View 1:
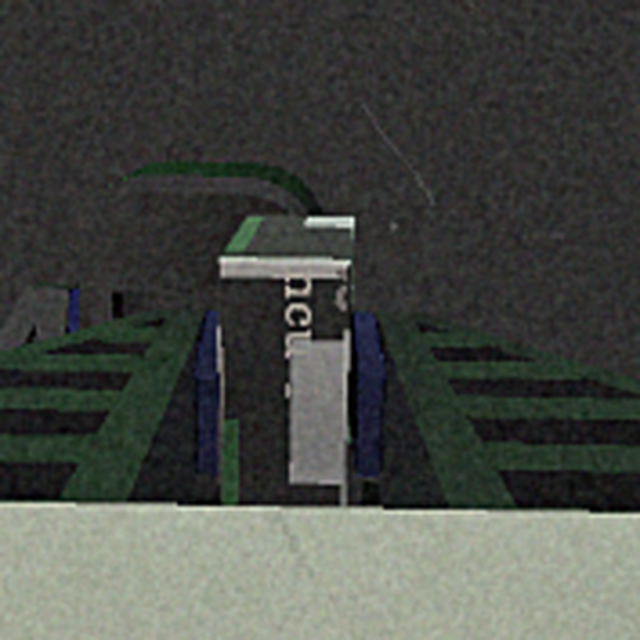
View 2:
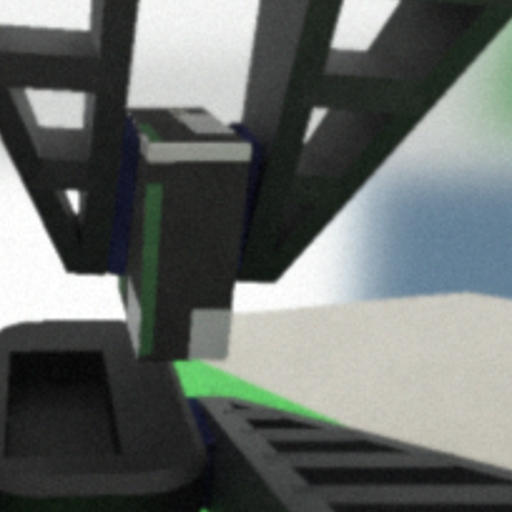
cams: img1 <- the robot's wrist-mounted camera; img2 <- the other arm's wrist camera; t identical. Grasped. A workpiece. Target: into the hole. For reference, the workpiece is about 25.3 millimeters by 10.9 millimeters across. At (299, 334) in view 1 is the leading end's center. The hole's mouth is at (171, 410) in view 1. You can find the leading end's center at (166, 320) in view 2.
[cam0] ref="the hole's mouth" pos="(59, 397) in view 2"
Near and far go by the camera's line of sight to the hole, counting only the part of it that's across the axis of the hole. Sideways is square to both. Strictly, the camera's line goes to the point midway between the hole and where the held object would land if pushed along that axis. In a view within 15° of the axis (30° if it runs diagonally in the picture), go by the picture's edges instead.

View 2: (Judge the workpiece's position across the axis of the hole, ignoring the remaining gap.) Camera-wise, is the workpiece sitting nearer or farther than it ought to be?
farther
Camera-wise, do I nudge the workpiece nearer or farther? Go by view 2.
nearer
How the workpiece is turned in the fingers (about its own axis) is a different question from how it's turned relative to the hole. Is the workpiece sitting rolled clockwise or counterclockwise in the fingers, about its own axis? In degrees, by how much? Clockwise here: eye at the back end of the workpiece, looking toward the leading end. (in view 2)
0°
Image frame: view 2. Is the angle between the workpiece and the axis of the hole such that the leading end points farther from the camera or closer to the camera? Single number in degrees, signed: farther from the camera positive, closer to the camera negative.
0
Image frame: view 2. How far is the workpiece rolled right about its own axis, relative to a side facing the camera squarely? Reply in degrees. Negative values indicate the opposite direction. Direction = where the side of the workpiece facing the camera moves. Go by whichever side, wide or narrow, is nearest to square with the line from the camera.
+10
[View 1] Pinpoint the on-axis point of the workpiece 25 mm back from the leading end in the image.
(282, 407)
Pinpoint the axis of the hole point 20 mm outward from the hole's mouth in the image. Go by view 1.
(137, 475)
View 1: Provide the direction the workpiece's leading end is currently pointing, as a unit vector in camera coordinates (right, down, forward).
[0.06, -0.26, 0.96]
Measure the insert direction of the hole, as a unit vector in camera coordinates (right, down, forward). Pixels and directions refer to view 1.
[0.06, -0.26, 0.96]
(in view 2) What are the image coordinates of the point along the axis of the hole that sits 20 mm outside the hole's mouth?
(58, 240)
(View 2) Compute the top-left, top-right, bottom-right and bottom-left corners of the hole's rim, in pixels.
(9, 351), (103, 349), (123, 455), (3, 457)
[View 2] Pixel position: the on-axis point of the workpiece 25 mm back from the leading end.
(179, 125)
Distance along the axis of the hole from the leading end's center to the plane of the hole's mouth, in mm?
5.5 mm
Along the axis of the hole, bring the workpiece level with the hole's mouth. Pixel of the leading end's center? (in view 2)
(163, 357)
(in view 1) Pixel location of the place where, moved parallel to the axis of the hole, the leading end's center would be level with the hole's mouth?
(302, 321)
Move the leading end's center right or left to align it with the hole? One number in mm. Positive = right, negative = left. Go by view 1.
-10.0
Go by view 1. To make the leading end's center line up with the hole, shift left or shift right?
Left
